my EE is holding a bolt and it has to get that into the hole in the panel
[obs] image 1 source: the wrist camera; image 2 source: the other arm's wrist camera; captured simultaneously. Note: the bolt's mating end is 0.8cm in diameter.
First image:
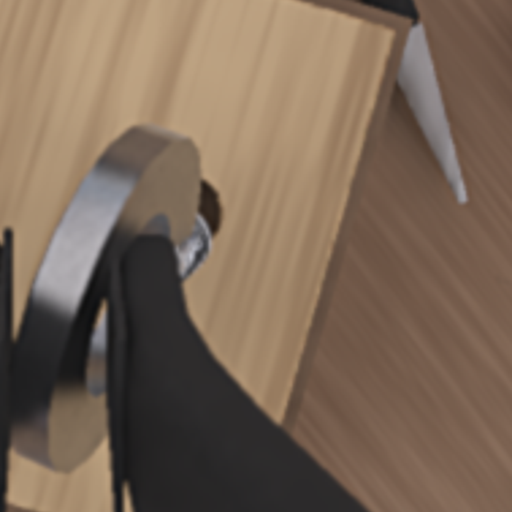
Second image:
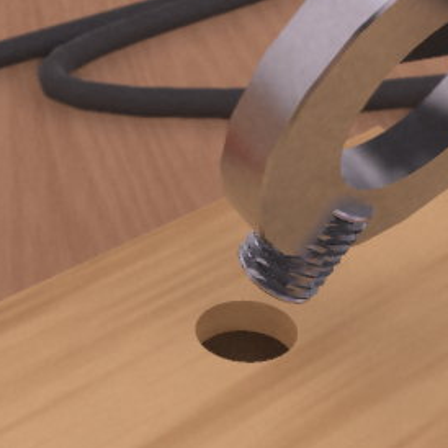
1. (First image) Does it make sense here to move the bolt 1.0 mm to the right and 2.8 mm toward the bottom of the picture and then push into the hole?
Not yet. That move goes the wrong way. Tilt the bolt's rear end 24 deg to the right and 13 deg toward the top of the picture, pivoting on its leading end. Shift the bolt 1.0 mm to the right and 2.8 mm toward the top of the picture. Then slide it straight in.

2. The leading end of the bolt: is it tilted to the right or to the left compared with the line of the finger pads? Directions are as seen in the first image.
right

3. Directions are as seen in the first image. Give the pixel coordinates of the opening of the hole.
[184, 212]

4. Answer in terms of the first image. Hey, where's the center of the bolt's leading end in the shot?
[180, 238]

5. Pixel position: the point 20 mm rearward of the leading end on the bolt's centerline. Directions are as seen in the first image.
[115, 290]

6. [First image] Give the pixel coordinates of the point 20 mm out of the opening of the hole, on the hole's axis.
[201, 217]

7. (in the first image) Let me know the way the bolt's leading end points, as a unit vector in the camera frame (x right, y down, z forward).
[0.40, -0.16, 0.90]

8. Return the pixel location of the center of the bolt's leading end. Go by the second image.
[274, 274]

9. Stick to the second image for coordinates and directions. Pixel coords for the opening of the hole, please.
[246, 330]

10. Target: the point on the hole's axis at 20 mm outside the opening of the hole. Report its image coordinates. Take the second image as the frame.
[259, 131]

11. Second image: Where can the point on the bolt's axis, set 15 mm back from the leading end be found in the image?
[368, 145]

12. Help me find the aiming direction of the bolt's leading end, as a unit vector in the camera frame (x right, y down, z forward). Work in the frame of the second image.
[-0.51, 0.71, 0.48]

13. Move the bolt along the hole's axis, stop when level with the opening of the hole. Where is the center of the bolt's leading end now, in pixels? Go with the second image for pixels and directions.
[271, 317]

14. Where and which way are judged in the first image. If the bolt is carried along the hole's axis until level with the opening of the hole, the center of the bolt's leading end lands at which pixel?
[176, 236]

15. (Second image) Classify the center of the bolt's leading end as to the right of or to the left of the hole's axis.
right

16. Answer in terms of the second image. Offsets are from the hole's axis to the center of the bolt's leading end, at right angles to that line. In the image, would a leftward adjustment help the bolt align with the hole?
Yes
